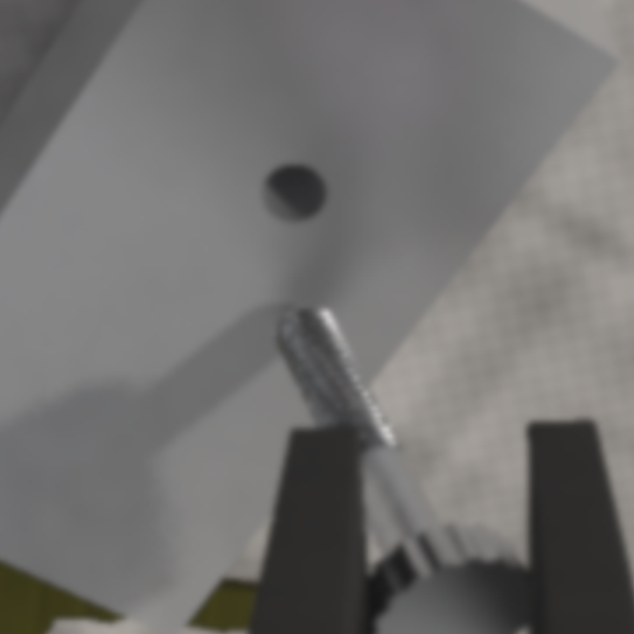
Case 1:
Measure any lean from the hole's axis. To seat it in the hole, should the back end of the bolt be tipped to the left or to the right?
left
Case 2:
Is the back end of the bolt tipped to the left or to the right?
right
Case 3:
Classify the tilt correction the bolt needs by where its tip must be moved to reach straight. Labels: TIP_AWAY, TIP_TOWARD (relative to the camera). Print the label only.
TIP_AWAY
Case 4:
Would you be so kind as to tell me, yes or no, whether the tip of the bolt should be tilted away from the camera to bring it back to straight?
Yes
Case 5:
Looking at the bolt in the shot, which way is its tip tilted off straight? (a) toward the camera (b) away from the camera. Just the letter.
a
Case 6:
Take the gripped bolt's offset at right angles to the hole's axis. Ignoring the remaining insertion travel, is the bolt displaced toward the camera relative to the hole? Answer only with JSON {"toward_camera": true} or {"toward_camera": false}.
{"toward_camera": false}
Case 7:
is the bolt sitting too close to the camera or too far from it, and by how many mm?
too far from the camera, 11 mm
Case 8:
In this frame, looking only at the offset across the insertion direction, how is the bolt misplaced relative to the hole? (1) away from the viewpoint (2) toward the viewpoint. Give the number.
1
